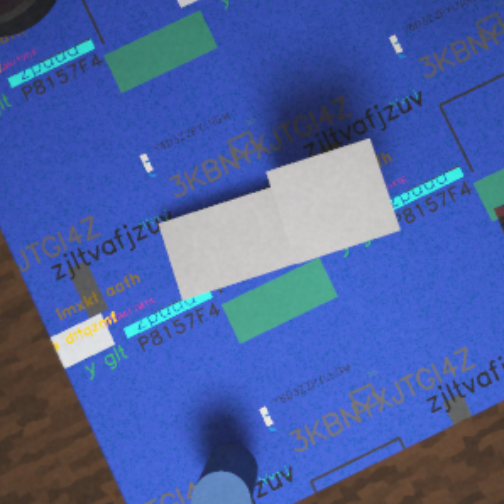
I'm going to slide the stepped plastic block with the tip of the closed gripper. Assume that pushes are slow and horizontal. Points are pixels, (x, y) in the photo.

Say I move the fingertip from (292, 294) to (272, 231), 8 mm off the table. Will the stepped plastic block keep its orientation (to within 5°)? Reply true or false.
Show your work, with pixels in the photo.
In the photo, it goes mostly up.
The center of mass is at (312, 213).
The push's line passes left of the center of mass.
Pushing up, left of the center of mass, turns it clockwise.
Answer: false
